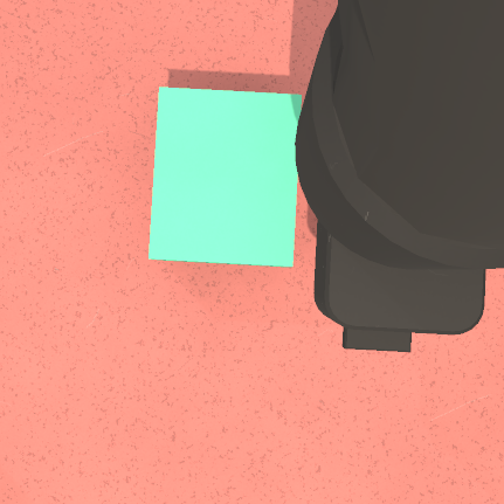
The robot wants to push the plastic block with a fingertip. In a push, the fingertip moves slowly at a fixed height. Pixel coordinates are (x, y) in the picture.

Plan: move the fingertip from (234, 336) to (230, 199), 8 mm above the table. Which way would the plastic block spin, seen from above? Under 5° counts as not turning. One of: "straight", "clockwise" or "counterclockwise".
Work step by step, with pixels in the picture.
In the picture, it goes mostly up.
The center of mass is at (227, 182).
The push's line passes through the center of mass.
Pushing up, through the center of mass, slides it with almost no turn.
Answer: straight
